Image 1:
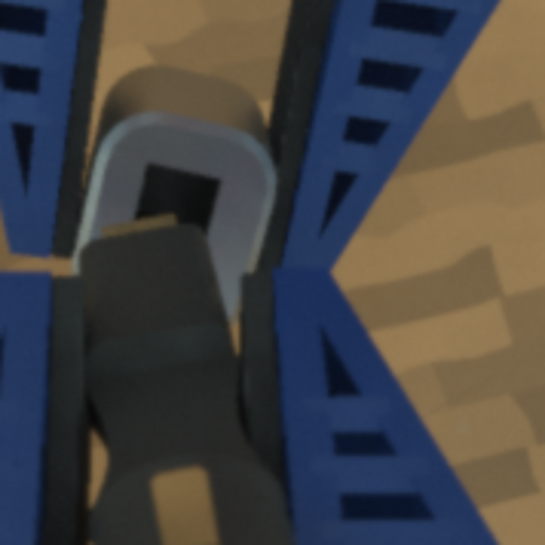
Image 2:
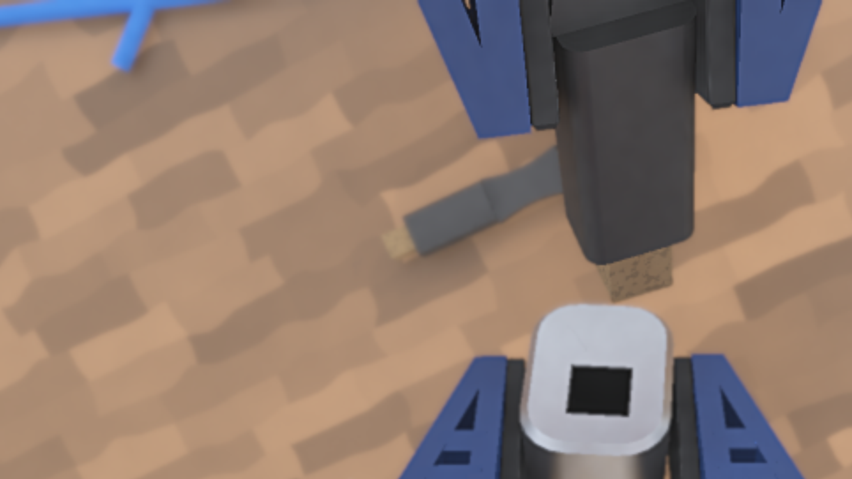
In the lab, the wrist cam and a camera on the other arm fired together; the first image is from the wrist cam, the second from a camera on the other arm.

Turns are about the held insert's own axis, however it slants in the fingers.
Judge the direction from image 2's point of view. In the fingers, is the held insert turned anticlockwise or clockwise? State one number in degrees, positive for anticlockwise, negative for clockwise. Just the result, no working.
9

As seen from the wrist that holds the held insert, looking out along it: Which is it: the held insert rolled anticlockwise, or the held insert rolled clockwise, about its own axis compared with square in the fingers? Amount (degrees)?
9 deg anticlockwise
